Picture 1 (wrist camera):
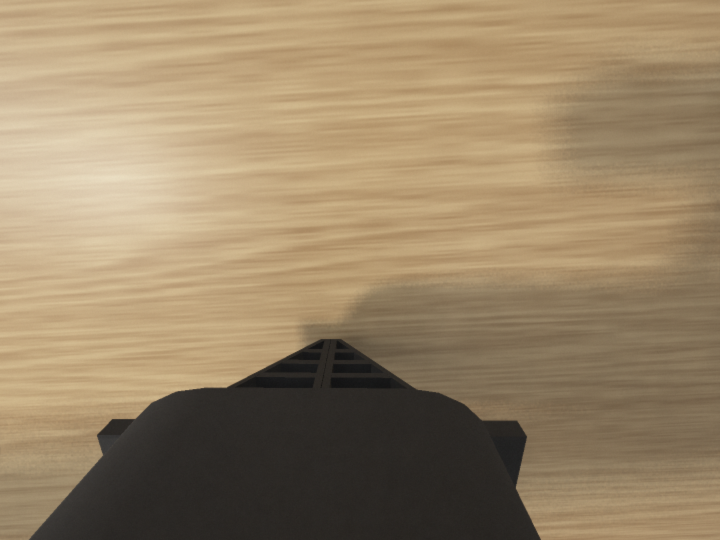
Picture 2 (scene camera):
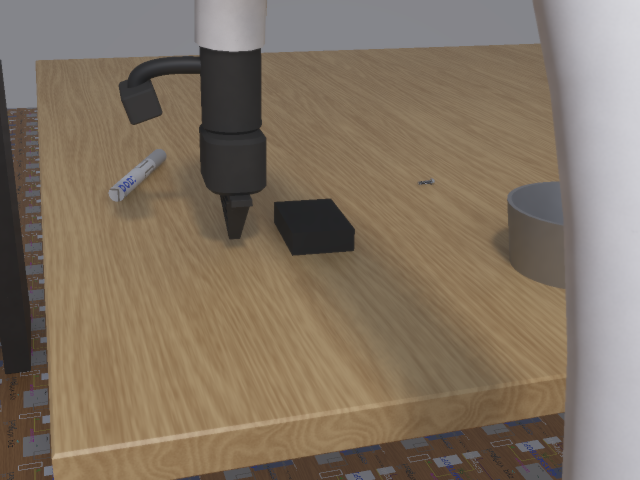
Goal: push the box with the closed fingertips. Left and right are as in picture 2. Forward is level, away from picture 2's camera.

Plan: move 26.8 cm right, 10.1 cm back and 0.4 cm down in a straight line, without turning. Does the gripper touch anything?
Yes.
